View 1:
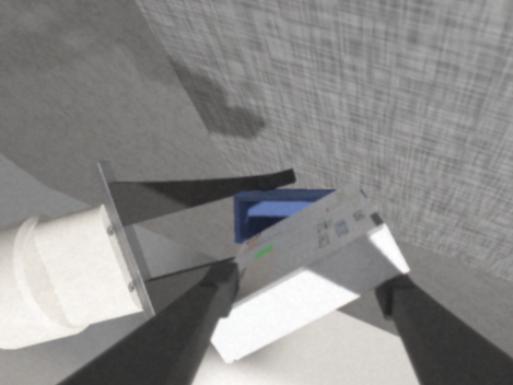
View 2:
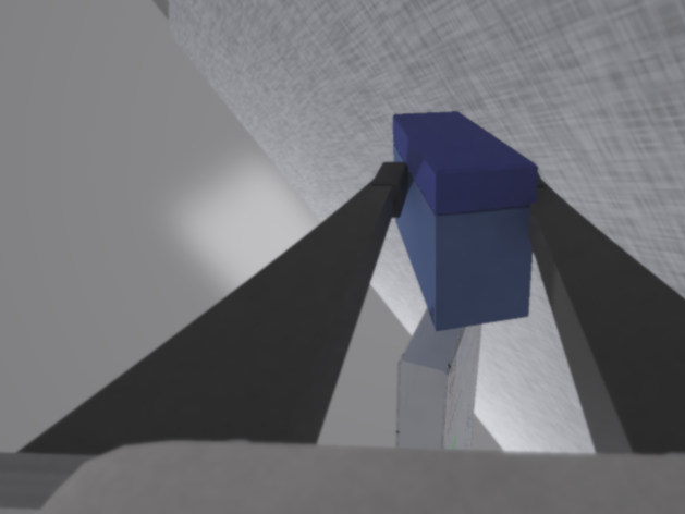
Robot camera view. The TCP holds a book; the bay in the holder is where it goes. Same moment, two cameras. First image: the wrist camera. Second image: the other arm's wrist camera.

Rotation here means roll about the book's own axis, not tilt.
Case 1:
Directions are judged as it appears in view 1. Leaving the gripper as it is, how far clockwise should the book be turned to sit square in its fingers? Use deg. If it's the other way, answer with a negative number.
+30

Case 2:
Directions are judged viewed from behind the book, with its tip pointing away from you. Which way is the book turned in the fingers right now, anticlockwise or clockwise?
anticlockwise

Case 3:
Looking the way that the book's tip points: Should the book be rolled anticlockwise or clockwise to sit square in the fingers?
clockwise
